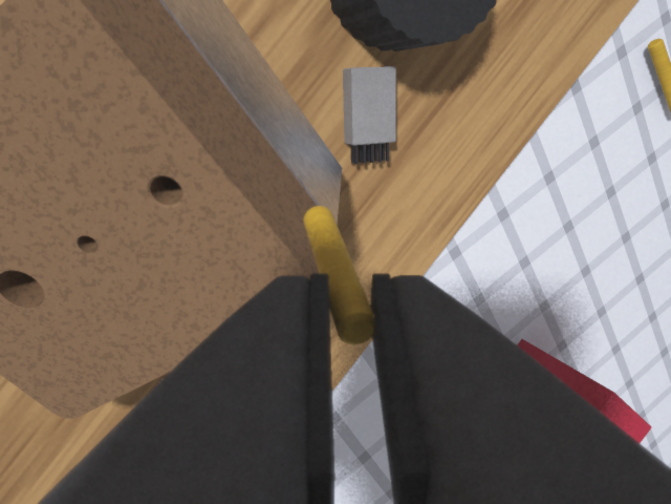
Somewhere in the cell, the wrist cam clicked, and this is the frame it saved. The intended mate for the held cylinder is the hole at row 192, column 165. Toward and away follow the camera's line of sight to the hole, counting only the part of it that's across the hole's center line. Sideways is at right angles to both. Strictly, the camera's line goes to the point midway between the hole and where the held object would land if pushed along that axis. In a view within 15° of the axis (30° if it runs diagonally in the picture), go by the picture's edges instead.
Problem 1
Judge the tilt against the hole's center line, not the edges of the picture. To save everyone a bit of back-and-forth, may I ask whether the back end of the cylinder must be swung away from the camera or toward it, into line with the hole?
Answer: Away
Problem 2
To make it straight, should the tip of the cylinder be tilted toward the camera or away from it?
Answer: The tip should be tilted 8° toward the camera.
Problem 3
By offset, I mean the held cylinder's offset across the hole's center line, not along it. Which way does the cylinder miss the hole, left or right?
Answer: right
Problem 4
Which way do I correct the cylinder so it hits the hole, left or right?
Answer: left
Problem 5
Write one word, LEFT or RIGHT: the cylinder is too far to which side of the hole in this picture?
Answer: RIGHT
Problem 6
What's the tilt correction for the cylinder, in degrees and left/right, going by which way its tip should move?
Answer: 12° right
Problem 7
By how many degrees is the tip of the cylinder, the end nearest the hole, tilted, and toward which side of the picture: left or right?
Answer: 12° to the left
